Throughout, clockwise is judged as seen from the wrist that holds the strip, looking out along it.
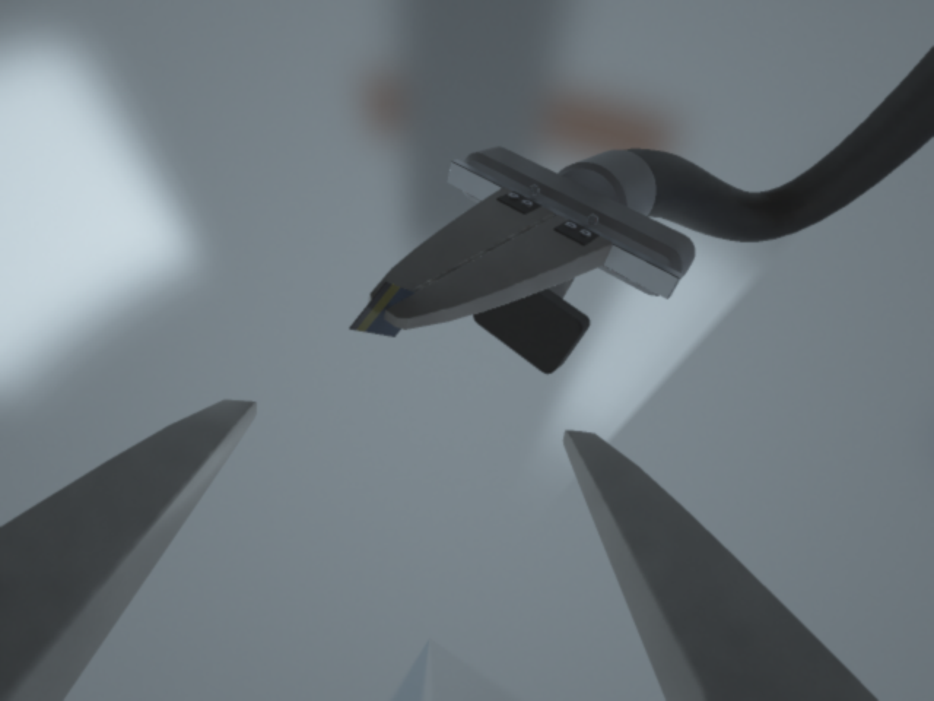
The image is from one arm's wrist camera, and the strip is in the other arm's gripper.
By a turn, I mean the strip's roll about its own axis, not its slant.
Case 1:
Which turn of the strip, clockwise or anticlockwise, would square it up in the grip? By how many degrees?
Clockwise, 9.1°
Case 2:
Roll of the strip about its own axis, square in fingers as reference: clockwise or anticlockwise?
Anticlockwise
